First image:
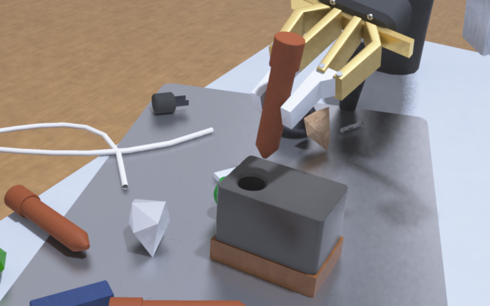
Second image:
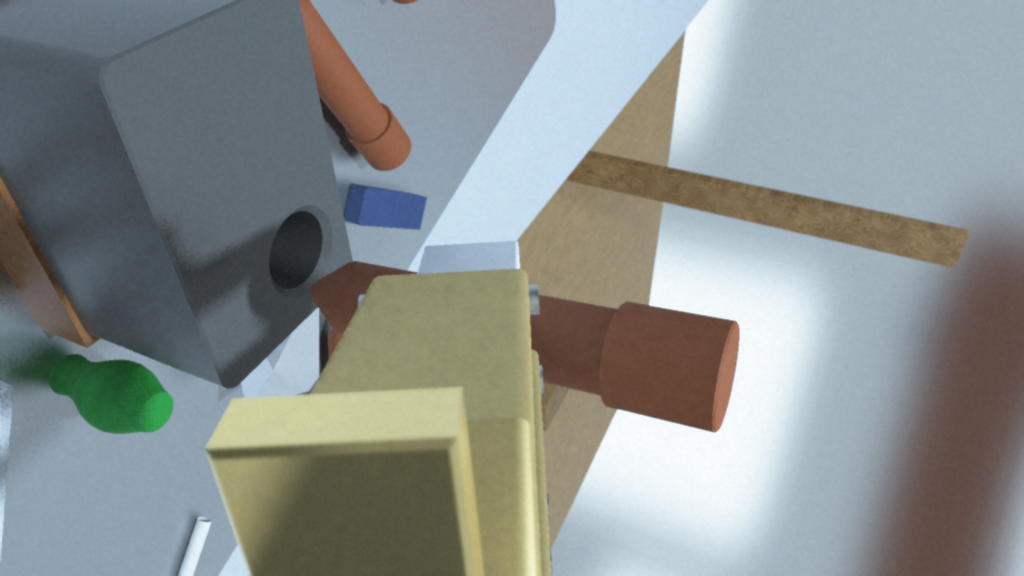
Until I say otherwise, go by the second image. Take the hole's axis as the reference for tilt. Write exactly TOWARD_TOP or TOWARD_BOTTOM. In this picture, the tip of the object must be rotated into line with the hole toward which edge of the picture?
TOWARD_TOP

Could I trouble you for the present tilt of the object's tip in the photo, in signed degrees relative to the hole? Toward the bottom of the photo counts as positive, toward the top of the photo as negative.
+5°

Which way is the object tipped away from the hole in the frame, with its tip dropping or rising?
dropping

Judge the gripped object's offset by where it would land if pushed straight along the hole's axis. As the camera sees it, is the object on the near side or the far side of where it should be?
the near side

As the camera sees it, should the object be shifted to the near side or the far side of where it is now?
the far side

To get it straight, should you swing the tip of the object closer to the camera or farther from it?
closer

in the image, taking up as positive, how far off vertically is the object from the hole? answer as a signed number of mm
-8.5 mm
